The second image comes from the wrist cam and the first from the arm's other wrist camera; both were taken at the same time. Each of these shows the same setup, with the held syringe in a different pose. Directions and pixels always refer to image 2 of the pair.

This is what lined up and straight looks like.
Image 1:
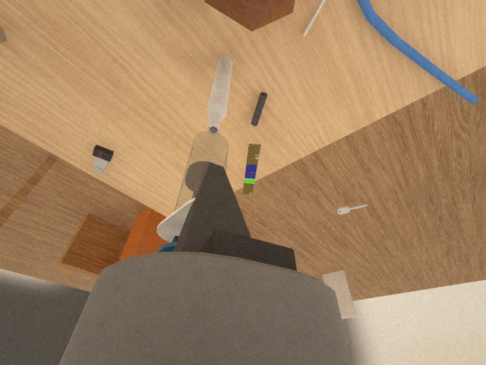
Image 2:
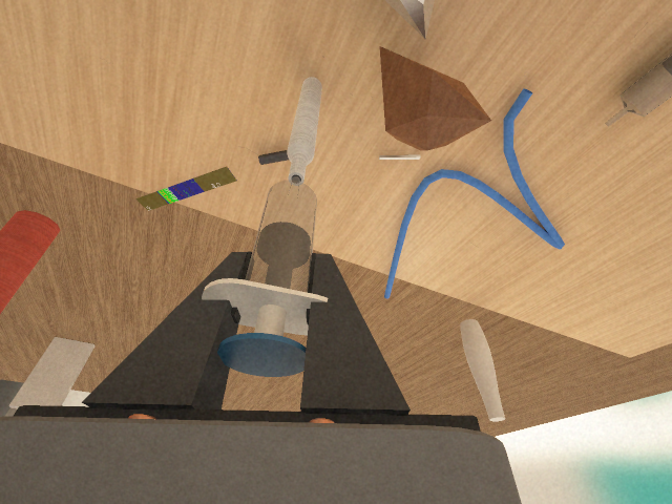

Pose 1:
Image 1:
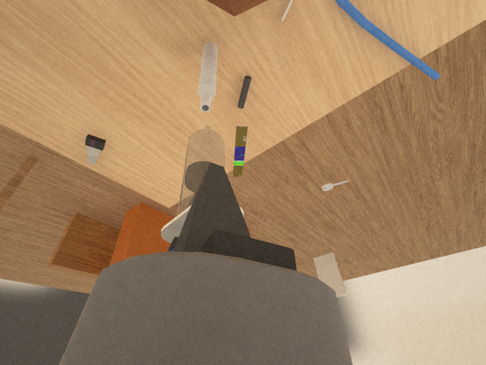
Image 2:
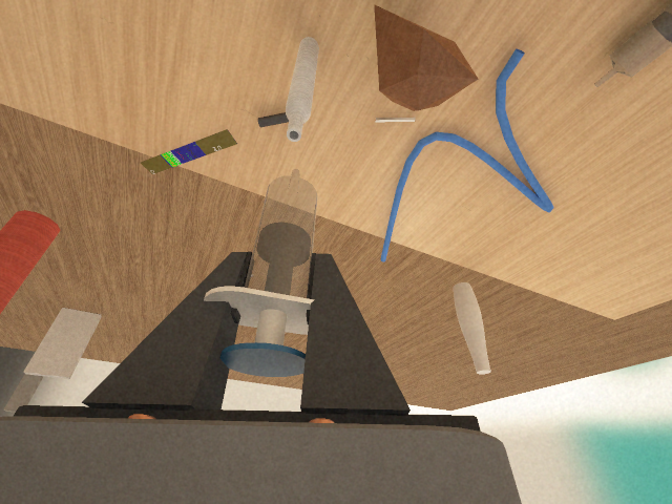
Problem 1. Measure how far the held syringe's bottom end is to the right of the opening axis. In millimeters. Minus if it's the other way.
3.7
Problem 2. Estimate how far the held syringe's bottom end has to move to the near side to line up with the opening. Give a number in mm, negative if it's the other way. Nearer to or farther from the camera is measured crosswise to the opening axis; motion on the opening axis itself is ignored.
0.7
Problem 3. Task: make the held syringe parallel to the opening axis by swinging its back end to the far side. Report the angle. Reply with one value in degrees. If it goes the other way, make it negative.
0
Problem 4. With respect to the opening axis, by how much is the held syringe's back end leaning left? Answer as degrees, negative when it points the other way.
0
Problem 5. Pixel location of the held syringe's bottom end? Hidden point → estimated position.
(296, 171)
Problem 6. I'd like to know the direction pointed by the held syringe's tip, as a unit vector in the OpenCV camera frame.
[0.03, -0.80, 0.60]
